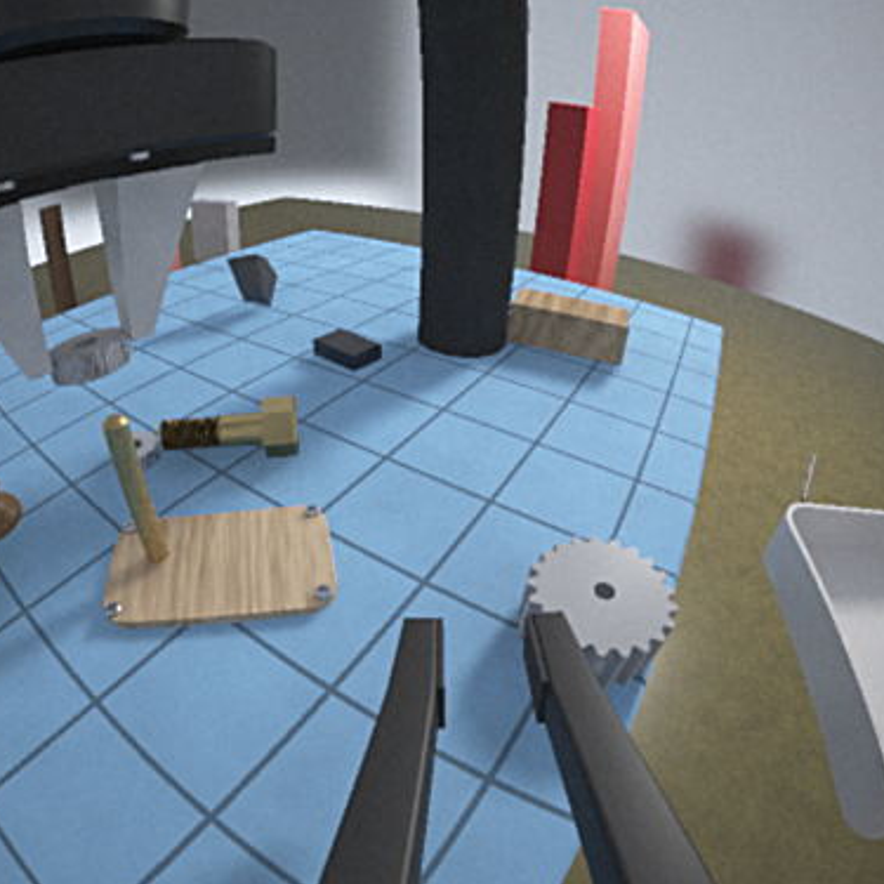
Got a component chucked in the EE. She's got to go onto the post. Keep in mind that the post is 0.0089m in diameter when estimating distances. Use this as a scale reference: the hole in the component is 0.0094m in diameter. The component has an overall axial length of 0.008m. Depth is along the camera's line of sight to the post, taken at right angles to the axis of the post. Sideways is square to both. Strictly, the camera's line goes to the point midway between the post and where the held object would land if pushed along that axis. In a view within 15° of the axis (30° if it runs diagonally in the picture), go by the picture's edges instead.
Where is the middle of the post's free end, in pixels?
[113, 418]
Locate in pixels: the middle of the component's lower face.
[91, 367]
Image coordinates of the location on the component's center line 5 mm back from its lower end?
[87, 352]
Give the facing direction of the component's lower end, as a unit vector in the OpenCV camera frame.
[0.03, 0.86, 0.51]
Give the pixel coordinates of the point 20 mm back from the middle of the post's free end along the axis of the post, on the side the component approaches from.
[98, 361]
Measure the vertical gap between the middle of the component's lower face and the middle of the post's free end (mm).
19
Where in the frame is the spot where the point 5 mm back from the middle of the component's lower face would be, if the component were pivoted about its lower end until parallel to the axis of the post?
[88, 352]
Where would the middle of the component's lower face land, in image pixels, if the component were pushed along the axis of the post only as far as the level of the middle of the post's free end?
[106, 421]
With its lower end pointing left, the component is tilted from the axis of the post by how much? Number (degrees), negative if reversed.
-2
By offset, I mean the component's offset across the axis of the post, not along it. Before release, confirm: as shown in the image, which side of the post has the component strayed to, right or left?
Left
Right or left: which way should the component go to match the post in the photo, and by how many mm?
Right, 3 mm
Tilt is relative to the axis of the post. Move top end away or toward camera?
toward
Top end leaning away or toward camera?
away
